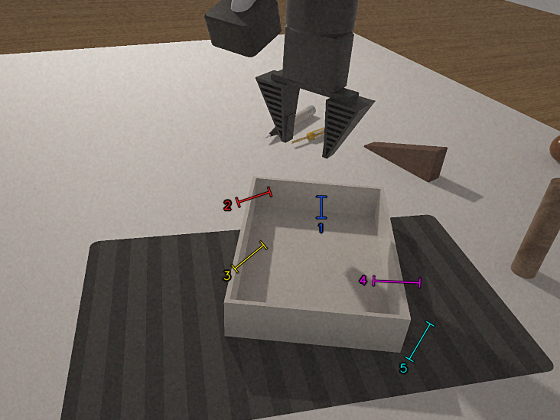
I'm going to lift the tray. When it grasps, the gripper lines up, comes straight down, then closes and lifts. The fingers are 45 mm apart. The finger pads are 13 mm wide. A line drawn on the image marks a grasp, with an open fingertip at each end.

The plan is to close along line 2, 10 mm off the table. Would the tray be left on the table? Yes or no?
Yes
